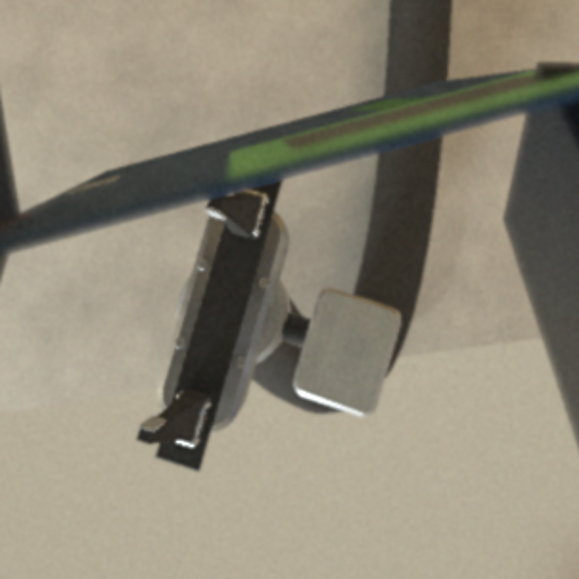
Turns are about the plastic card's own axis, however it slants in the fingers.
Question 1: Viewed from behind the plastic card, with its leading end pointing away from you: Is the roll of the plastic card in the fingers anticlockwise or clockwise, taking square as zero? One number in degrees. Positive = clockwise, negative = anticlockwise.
-15.6

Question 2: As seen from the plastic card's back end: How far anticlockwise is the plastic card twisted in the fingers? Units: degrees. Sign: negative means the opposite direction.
15.6
